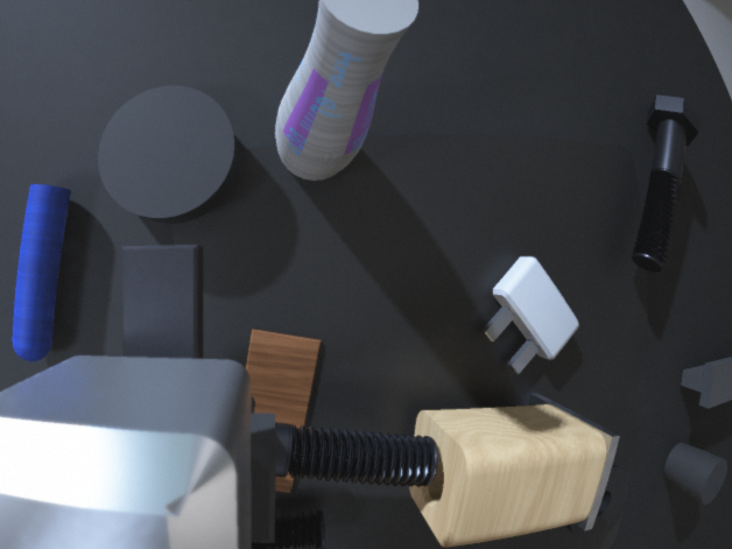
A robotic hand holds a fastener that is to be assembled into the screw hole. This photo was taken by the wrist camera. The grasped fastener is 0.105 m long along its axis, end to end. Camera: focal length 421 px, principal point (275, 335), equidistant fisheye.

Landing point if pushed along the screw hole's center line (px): (435, 461)

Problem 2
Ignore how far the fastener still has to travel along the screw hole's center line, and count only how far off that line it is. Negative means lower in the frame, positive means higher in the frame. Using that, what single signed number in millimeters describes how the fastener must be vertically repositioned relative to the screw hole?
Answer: -5.6 mm
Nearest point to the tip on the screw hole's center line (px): (423, 476)
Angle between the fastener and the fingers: 89 degrees
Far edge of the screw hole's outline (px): (421, 475)
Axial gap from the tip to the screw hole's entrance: 3.1 mm
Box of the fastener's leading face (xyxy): [418, 438, 438, 484]
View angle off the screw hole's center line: 68 degrees

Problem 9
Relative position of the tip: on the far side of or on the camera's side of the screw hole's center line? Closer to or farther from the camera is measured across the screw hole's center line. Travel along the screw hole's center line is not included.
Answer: Camera's side
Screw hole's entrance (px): (431, 475)

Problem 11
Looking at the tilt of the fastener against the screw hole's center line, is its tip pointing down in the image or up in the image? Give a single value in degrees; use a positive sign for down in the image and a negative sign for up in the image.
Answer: 6

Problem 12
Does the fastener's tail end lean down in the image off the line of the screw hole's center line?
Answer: No
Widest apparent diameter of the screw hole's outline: 53 px
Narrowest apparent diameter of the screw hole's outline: 20 px
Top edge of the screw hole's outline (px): (430, 449)
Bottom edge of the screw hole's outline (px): (431, 502)
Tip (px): (428, 461)

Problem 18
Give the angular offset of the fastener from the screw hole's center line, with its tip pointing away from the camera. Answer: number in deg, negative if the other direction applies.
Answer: 4
